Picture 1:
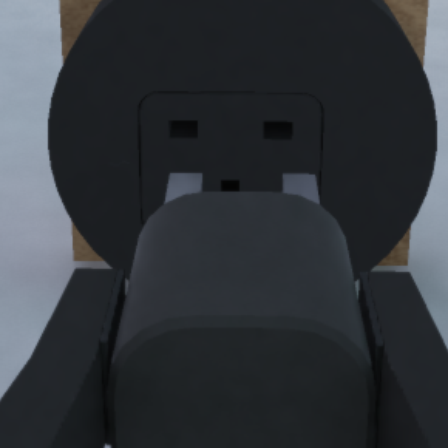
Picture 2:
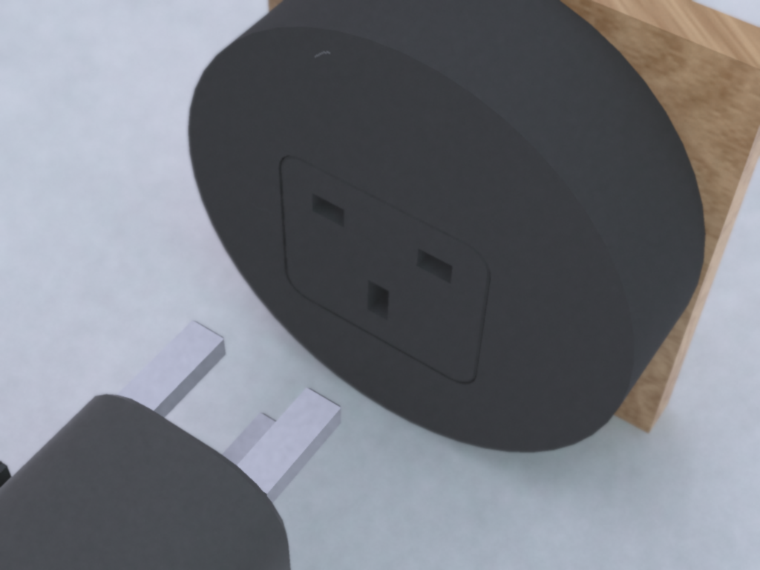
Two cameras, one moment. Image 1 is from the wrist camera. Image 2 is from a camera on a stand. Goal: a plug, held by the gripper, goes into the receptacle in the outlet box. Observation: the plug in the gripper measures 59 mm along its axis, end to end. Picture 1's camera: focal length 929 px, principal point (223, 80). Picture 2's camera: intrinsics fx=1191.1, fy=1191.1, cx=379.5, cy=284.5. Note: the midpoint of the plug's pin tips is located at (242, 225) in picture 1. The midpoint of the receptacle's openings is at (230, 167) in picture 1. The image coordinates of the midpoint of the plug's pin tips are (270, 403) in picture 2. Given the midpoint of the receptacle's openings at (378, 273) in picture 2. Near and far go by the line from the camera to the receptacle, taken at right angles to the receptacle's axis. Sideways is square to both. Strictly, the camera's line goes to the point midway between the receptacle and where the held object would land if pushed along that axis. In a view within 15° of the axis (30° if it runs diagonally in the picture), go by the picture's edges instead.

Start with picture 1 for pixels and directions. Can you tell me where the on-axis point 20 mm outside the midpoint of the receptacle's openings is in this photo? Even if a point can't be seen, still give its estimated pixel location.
(228, 206)

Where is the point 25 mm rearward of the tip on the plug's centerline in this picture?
(241, 293)

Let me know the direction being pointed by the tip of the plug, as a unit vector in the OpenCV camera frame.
[0.02, -0.33, 0.94]

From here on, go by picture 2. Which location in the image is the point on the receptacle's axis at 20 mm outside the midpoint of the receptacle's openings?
(311, 347)

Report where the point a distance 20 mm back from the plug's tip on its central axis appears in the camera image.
(188, 494)

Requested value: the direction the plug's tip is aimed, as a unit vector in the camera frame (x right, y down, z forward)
[0.57, -0.62, 0.54]

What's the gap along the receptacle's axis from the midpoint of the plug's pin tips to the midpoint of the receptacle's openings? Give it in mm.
35 mm

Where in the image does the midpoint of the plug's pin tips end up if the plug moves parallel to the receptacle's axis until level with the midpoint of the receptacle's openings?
(392, 268)

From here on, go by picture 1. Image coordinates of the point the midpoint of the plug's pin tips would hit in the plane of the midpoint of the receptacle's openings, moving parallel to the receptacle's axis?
(242, 154)

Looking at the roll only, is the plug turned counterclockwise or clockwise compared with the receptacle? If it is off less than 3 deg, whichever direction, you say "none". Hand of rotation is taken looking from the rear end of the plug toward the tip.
none

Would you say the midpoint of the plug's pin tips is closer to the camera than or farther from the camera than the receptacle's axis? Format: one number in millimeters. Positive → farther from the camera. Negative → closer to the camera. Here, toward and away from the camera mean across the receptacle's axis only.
-3
